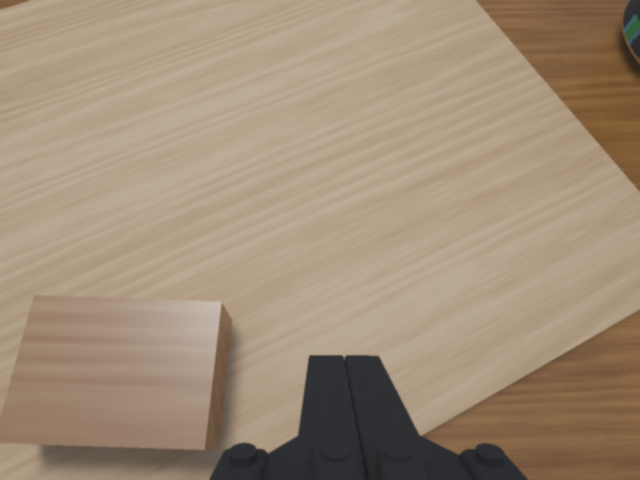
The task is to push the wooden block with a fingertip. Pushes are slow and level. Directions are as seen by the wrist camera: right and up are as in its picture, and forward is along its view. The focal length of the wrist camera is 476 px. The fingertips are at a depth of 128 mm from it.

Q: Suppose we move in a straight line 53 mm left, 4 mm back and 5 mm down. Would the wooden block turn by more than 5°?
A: Yes.

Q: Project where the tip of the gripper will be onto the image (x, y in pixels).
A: (140, 405)

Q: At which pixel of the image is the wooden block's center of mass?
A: (128, 373)

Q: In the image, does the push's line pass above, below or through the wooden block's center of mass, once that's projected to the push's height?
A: Below it
